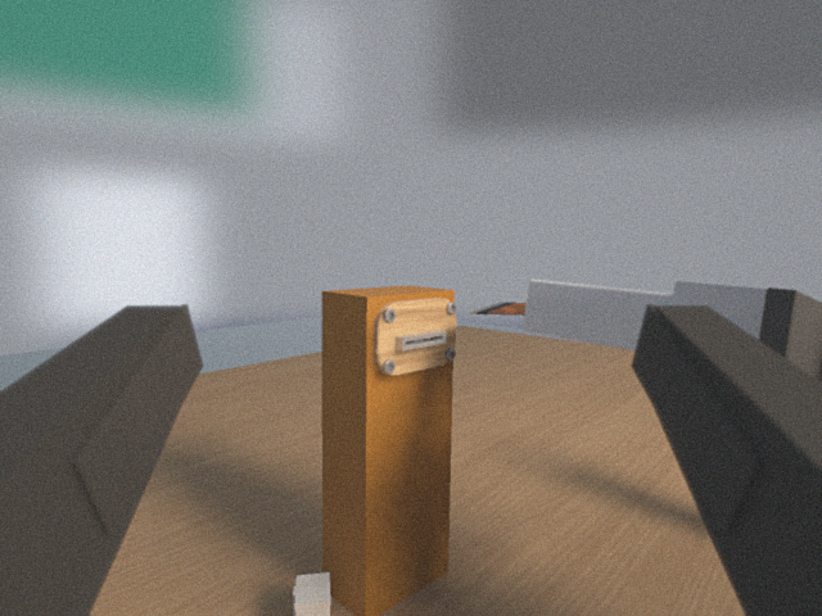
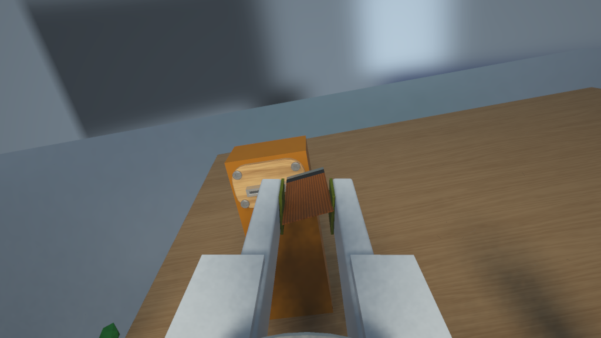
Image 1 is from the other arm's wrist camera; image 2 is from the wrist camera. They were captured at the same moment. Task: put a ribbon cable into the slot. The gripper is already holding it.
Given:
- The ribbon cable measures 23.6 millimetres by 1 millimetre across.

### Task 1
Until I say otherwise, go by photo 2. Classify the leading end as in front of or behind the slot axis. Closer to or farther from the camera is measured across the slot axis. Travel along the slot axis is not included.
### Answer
in front
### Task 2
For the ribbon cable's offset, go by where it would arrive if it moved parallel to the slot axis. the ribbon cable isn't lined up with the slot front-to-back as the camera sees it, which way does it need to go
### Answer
back, away from the camera
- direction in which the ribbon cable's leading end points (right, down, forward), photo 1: [-0.72, 0.00, 0.69]
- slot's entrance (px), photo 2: (266, 190)
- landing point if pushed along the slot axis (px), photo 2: (305, 165)
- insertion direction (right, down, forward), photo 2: [0.01, -0.40, 0.92]
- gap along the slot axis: 11.0 mm
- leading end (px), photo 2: (305, 172)
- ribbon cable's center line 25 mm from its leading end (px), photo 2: (306, 187)
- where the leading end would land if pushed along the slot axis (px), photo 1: (466, 305)
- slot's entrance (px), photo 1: (425, 340)
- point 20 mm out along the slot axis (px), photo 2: (263, 205)
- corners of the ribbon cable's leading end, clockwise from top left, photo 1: (469, 312), (498, 302), (499, 304), (469, 314)
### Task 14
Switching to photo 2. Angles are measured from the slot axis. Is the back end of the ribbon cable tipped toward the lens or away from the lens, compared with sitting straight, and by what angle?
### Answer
Toward the lens, 5.1°
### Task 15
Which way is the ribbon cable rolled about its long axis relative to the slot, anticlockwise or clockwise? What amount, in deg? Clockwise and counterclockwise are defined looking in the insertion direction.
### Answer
7.1° anticlockwise
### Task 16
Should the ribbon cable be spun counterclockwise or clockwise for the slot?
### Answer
Clockwise
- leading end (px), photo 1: (484, 308)
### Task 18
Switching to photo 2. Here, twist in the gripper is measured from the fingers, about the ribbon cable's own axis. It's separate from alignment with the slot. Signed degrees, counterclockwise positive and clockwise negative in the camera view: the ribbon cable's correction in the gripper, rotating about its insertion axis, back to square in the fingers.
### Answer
-15.9°
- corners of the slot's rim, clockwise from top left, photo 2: (248, 191), (284, 186), (284, 189), (249, 194)
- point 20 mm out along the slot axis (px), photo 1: (458, 347)
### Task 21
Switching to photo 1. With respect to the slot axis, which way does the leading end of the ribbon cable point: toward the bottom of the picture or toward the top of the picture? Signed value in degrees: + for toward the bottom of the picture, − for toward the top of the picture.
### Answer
5.0
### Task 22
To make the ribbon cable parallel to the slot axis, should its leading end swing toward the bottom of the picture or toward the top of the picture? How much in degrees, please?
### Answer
5.0° up
